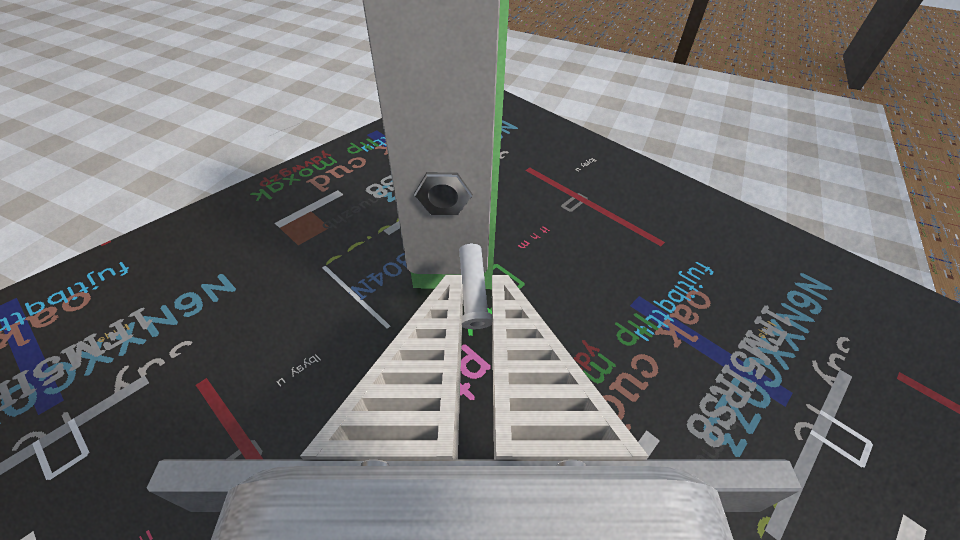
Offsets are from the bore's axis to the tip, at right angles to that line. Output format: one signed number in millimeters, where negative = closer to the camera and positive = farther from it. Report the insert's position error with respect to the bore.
15

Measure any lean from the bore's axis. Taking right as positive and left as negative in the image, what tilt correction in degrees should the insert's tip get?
6.7°

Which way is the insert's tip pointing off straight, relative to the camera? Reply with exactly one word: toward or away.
toward

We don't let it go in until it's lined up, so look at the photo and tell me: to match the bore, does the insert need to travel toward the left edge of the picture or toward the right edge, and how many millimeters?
Toward the left edge, 9 mm
